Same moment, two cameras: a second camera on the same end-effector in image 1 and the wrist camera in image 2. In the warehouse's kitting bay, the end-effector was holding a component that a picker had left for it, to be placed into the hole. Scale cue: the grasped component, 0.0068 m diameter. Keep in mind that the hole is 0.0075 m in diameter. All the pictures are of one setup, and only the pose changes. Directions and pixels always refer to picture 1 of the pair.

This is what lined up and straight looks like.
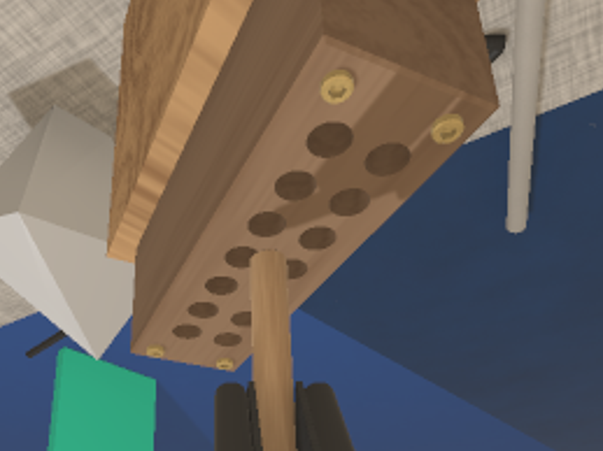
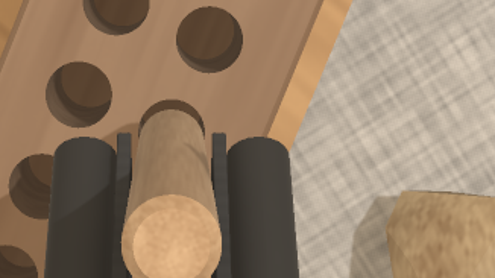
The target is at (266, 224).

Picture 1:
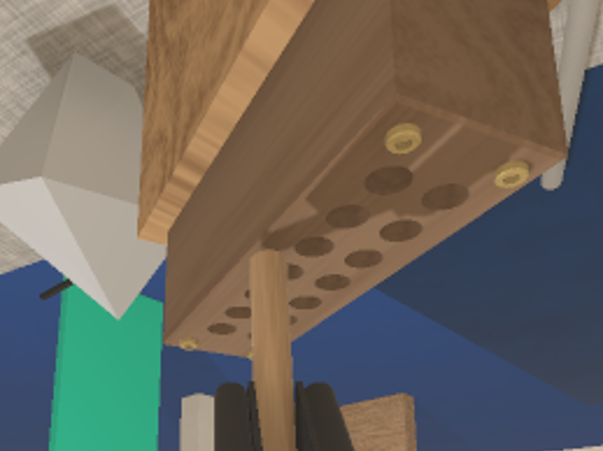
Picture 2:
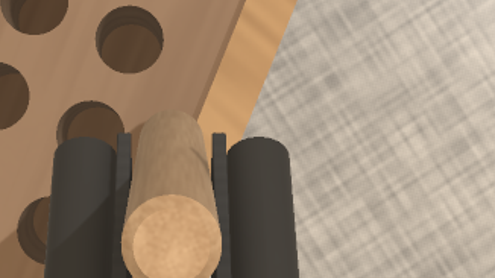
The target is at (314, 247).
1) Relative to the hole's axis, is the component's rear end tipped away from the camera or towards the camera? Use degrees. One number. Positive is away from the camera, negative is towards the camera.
-7.3
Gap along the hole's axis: 2.7 mm

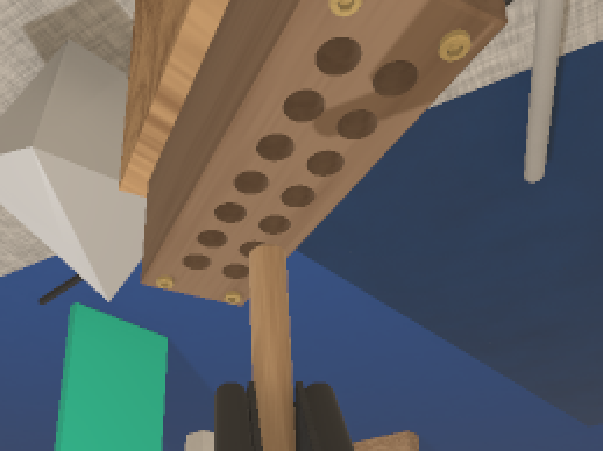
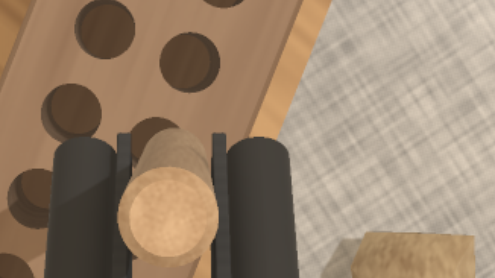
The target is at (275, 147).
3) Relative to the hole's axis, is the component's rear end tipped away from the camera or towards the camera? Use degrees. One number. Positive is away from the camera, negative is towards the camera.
+0.5
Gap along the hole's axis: 23.3 mm

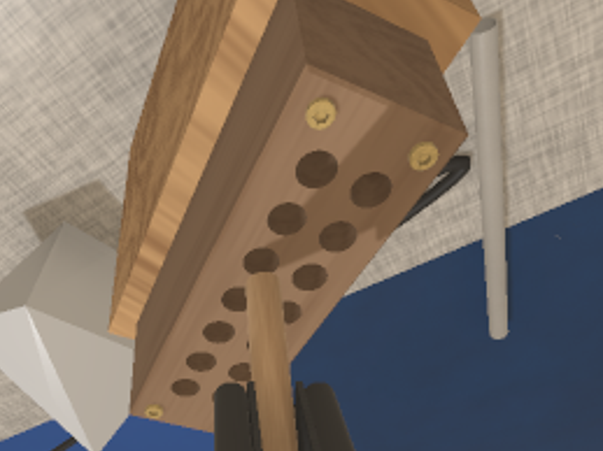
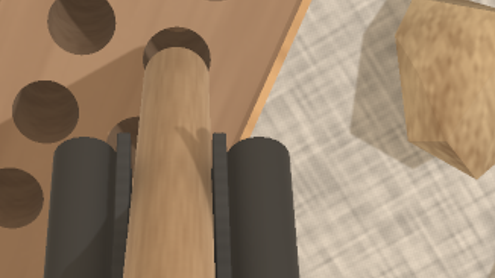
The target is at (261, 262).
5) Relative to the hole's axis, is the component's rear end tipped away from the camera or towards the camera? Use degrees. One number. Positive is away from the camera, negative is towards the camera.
+0.1
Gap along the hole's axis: 5.8 mm
